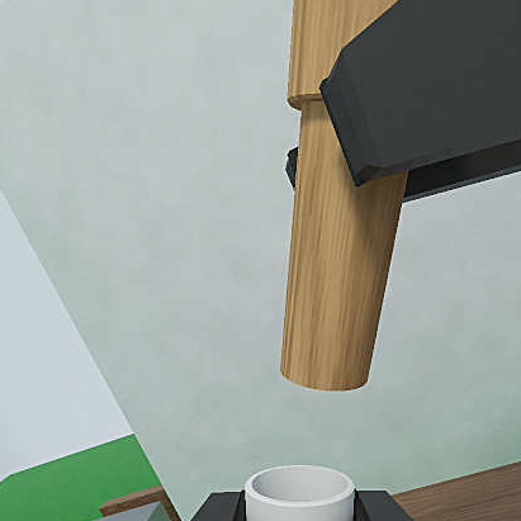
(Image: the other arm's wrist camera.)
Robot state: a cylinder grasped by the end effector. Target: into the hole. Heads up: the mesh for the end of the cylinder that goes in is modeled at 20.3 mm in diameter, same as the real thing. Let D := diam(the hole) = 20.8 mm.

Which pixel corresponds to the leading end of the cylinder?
[323, 373]

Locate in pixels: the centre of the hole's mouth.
[299, 482]

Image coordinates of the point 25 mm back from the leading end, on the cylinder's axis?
[340, 256]

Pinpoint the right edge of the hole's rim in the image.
[347, 482]

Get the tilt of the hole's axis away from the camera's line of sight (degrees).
68.6

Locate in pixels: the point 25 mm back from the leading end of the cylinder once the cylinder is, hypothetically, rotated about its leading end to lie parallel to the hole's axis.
[325, 255]

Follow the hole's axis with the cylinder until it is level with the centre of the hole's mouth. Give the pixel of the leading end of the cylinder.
[322, 462]

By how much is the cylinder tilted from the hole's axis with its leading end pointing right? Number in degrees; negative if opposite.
-6.3

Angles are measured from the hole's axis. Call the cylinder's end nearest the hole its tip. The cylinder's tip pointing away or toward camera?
away

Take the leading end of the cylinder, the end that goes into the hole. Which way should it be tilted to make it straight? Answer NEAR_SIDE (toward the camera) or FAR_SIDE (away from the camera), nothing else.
NEAR_SIDE

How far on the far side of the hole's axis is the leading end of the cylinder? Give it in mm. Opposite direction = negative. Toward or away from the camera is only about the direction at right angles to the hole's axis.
13.8

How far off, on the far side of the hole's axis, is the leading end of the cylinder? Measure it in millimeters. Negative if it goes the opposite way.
13.8
